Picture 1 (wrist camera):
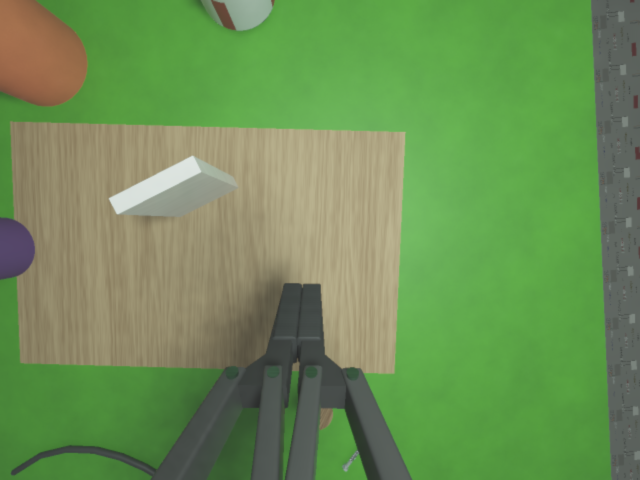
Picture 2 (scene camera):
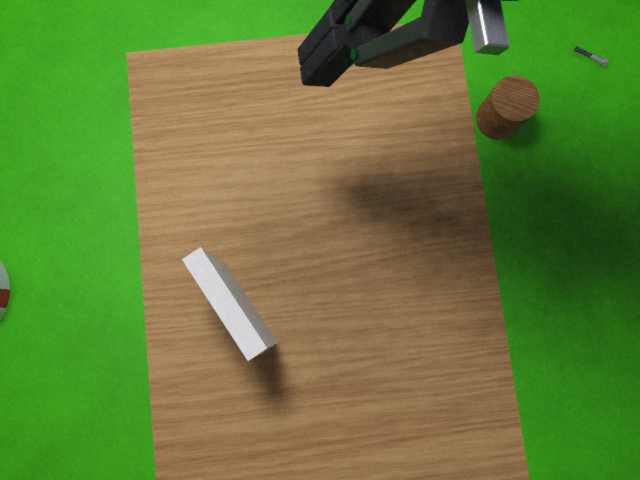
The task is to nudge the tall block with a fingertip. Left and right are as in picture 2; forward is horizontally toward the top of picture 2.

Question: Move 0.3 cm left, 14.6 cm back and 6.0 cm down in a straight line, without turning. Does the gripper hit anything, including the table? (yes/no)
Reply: no
